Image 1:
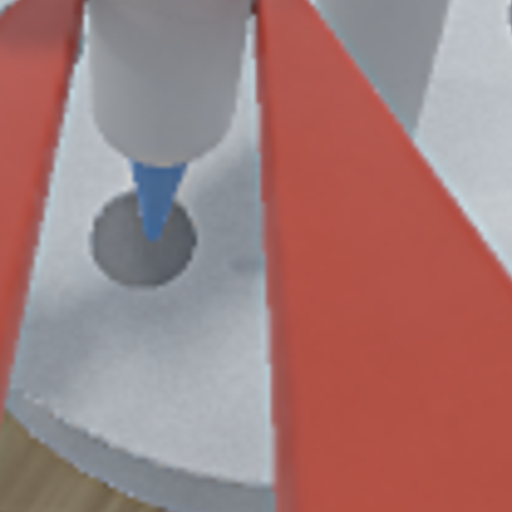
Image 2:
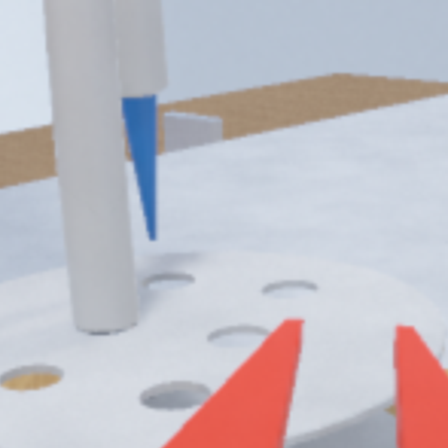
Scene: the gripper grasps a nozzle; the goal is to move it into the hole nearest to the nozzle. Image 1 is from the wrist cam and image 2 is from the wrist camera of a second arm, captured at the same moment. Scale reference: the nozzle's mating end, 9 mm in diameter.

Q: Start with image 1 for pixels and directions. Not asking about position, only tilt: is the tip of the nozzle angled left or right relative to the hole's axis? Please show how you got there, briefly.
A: Tip at (153, 233)
50 mm back along its center line: (167, 38)
If it were straight, that would be at (133, 66)
The difference has a component of 37.7 px right
At about 10.96 px/mm, that's 37.7 / 10.96 = 3.4 mm
Its back end leans asin(3.4 / 50) = 4° that way, so its tip points left
Answer: left

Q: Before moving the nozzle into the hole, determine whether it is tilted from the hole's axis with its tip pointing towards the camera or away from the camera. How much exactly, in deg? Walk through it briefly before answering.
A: If it were straight, the nozzle would be seen about 18° from end-on
It's seen about 21° from end-on
Its back end leans 21 - 18 = 3° away from the camera, so its tip points towards the camera
Answer: 3° towards

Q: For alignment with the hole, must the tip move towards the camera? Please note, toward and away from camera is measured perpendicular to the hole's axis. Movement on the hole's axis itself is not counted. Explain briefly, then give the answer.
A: Image 1: tip at (153, 233), hole at (142, 238)
Image 2: tip at (152, 240), hole at (168, 281)
Let g be the gap along the axis, d the offset away from image 1's camera, and s the offset to the right in image 1
s ≈ 1.3 mm
In image 1 it looks 0.4 mm out along the axis: 0.31 g + 0.95 d - 0.01 s = 0.4
In image 2 it looks 9.9 mm out along the axis: 0.95 g - 0.22 d - 0.2 s = 9.9
Solving: g = 10.0 mm, d = -2.8 mm
Answer: no
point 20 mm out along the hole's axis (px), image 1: (135, 184)
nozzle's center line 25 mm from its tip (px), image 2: (142, 137)
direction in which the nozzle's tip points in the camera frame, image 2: [0.07, 0.96, 0.29]
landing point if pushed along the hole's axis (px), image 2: (156, 280)
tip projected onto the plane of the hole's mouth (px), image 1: (155, 258)
